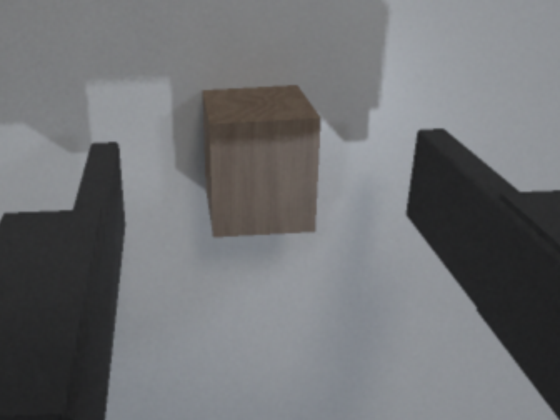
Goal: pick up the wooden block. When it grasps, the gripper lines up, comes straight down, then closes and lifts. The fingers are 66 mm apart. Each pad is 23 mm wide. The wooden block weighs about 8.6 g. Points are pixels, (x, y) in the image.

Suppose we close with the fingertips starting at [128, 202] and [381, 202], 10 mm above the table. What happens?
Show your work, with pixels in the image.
Way in: clear.
The fingers overlap it by 9 mm from their tips.
Width at the pads: 25 mm
Once gripped, the pads press on it head-on.
Weight: about 8.6 g
Center of mass: [256, 158], 10 mm horizontally from the middle of where it's gripped
The pads can hold that.
Answer: It's held firmly, and lifts cleanly.
